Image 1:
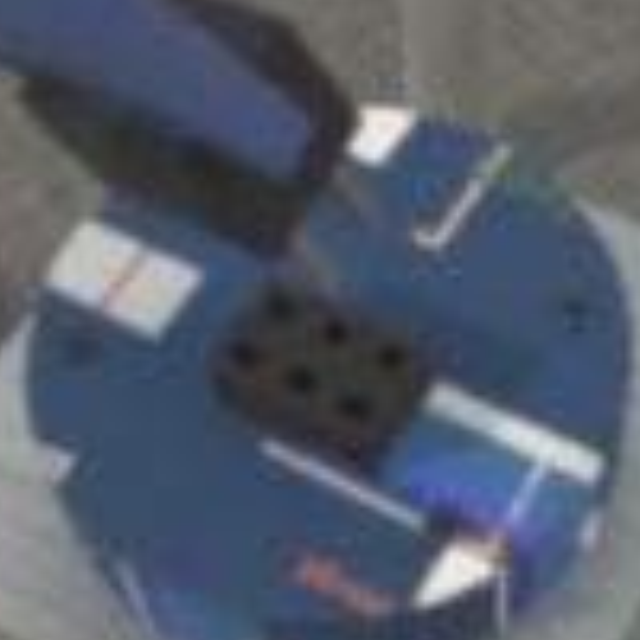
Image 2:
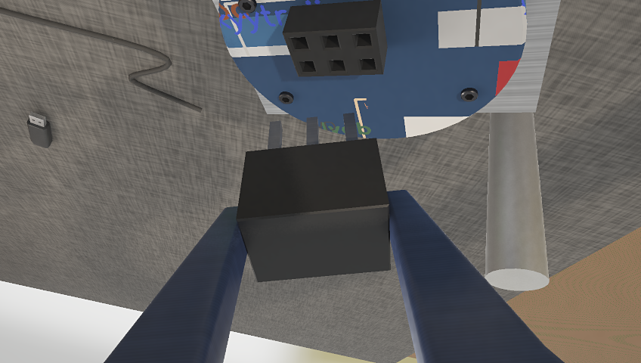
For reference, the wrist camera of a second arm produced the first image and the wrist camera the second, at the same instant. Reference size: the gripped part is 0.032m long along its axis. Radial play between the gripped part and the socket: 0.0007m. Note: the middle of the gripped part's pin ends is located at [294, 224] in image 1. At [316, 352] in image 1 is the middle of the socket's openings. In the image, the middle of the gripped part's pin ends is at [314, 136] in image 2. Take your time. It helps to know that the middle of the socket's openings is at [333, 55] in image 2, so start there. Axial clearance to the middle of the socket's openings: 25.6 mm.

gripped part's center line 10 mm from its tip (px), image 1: [251, 177]
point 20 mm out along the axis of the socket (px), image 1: [299, 254]
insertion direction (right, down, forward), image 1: [-0.01, 0.54, 0.84]
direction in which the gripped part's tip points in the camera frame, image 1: [0.34, 0.42, 0.84]
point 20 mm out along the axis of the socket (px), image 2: [319, 117]
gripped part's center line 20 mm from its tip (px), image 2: [316, 197]
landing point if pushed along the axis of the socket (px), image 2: [333, 55]
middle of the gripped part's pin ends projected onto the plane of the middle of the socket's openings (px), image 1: [317, 353]
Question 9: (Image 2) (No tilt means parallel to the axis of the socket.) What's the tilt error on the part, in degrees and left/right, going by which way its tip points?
9° left
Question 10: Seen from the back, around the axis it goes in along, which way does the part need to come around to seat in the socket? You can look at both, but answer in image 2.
Counterclockwise
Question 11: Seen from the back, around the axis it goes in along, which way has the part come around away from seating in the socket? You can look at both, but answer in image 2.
Clockwise
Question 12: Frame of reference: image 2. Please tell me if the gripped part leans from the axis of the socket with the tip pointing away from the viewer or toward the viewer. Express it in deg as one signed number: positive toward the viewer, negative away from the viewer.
-19
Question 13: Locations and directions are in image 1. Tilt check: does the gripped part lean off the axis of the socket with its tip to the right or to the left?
right
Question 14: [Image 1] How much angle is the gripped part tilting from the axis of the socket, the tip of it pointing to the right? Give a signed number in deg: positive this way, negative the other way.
21
